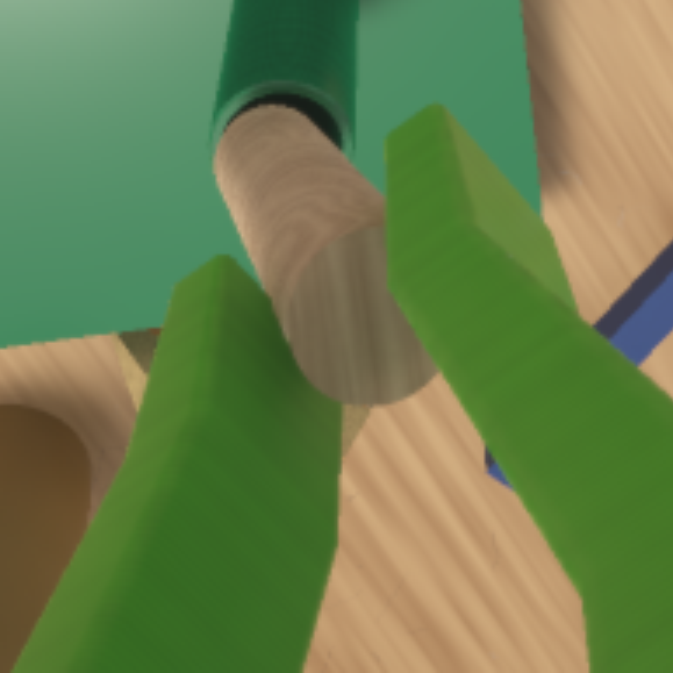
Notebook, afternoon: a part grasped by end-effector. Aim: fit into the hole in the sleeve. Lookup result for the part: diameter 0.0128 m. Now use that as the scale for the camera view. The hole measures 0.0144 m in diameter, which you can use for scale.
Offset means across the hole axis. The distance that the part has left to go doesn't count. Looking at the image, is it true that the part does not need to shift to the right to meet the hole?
No
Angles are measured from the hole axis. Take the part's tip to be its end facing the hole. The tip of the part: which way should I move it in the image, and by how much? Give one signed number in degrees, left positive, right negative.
-6.4°
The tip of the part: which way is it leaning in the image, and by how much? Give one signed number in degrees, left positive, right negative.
6.4°
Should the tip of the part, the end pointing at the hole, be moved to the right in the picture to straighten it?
Yes
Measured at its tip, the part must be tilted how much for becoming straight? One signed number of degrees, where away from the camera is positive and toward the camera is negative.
-22.8°
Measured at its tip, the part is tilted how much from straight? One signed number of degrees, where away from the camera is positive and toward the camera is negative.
+22.8°
